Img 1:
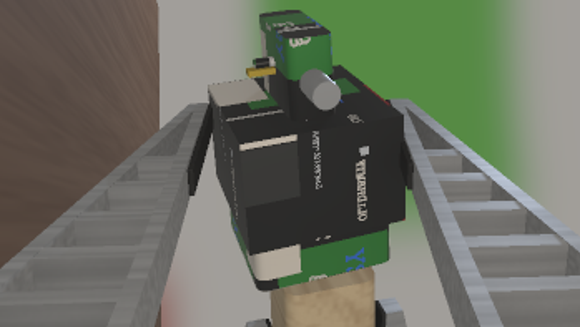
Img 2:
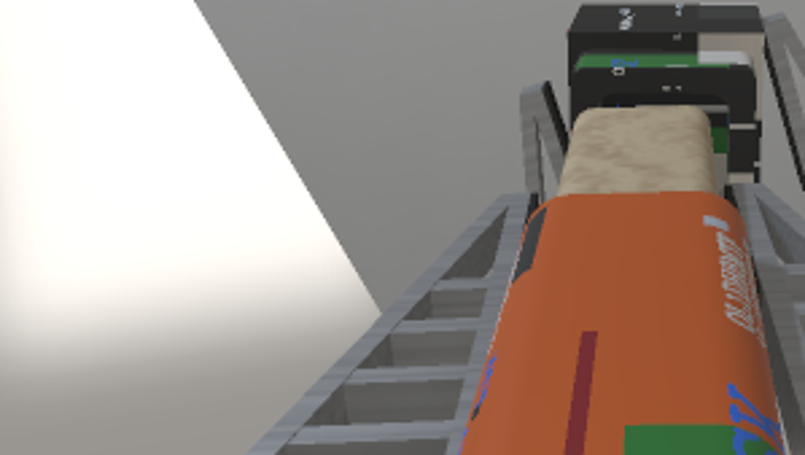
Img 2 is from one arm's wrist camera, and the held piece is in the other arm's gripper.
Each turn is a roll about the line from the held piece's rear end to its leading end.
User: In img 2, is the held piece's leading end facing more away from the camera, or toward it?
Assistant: toward

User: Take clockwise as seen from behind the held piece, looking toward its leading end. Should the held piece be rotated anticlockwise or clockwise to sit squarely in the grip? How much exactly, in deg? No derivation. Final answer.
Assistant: clockwise, 17°
